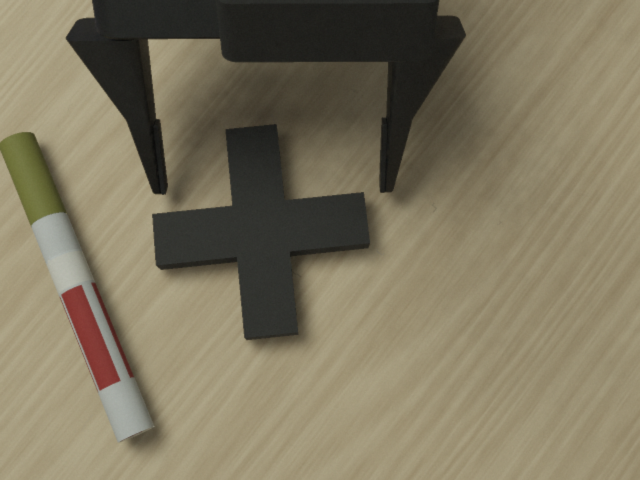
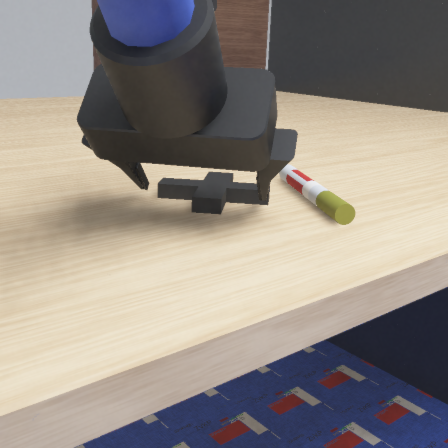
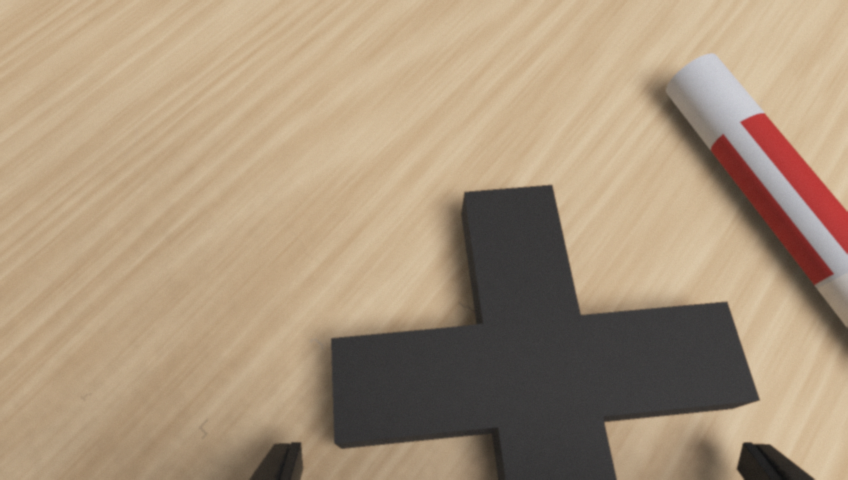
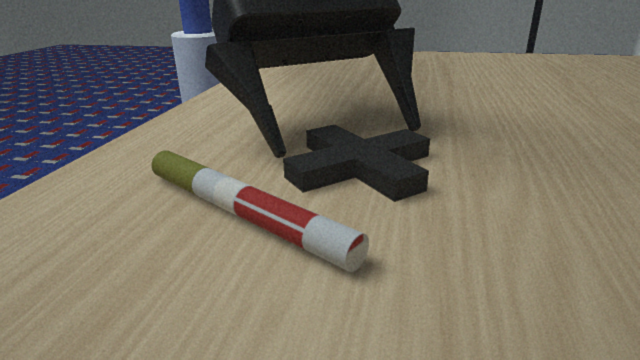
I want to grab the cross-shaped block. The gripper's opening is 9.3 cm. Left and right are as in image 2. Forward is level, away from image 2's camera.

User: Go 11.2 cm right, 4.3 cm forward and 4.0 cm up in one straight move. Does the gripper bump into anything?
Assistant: Yes
